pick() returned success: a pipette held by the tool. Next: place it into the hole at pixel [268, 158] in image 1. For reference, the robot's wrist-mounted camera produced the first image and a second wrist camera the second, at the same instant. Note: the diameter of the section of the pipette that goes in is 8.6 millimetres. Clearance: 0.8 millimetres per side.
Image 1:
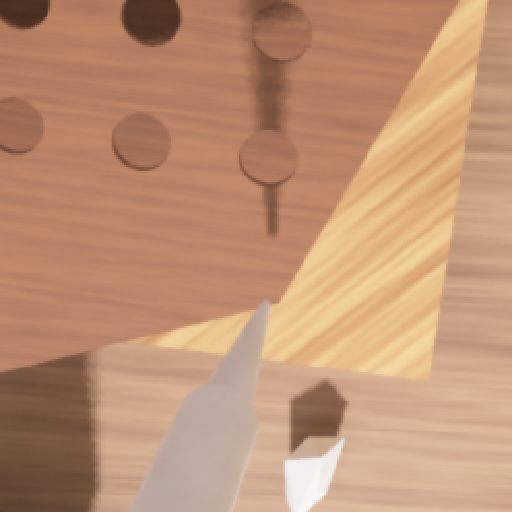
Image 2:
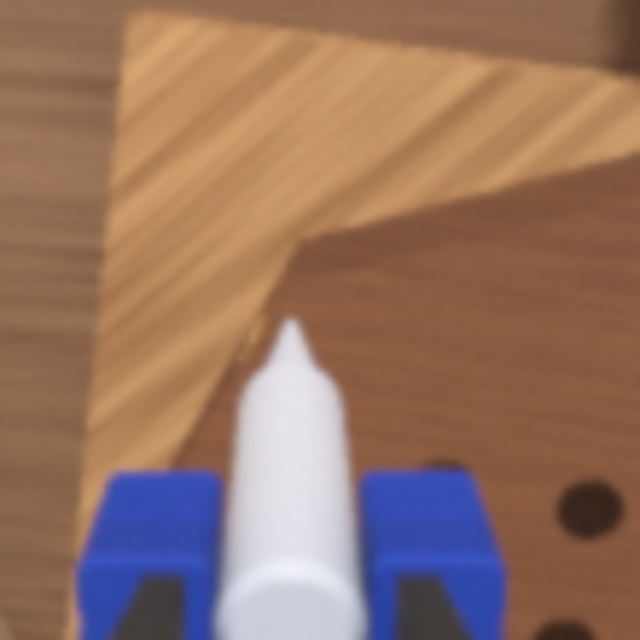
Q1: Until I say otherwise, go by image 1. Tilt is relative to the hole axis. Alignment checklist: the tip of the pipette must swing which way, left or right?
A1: left
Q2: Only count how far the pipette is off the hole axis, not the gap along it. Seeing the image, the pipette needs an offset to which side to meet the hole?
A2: The left
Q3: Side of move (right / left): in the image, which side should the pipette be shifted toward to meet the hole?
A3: Left
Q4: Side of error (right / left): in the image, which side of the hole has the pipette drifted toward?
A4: Right
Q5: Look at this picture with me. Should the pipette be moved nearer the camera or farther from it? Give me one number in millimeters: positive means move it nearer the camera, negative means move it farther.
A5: +22.3 mm
